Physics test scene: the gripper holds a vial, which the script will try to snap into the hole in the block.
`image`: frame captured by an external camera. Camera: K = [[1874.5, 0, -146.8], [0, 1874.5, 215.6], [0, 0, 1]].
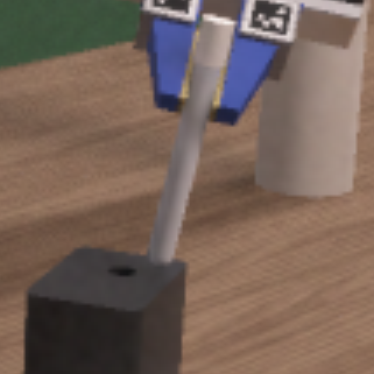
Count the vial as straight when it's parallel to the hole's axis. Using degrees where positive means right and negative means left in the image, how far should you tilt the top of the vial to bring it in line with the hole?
-10°
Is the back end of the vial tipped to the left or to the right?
right
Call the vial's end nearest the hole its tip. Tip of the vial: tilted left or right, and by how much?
Left by 10°
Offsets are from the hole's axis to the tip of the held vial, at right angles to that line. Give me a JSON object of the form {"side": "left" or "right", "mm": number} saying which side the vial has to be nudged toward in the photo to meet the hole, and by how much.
{"side": "left", "mm": 11.3}
